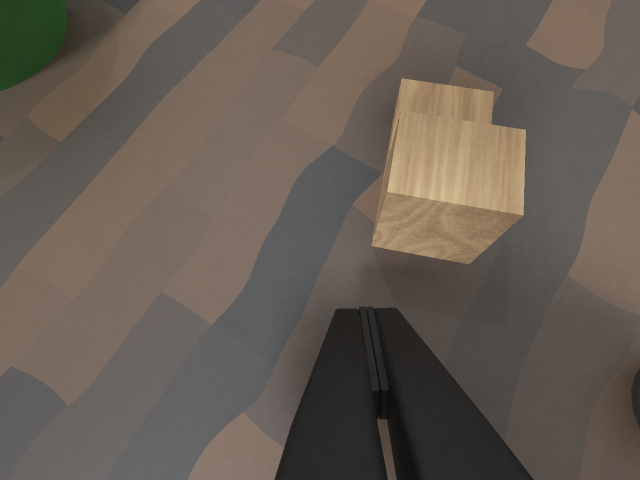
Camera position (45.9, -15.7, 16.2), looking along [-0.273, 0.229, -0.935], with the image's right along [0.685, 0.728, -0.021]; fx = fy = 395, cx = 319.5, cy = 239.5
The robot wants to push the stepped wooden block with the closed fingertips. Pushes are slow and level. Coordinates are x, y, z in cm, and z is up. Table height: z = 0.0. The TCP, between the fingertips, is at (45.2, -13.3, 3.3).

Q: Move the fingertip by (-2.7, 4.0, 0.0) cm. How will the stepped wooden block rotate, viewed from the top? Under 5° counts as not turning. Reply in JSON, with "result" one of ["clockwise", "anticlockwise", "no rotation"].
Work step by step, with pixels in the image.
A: The push goes from (365, 319) to (388, 189).
In the image, it goes mostly up.
The center of mass is at (438, 174). Projected to the push's height, it's at (447, 156).
The push's line passes left of the center of mass.
Pushing up, left of the center of mass, turns it clockwise.
Answer: {"result": "clockwise"}
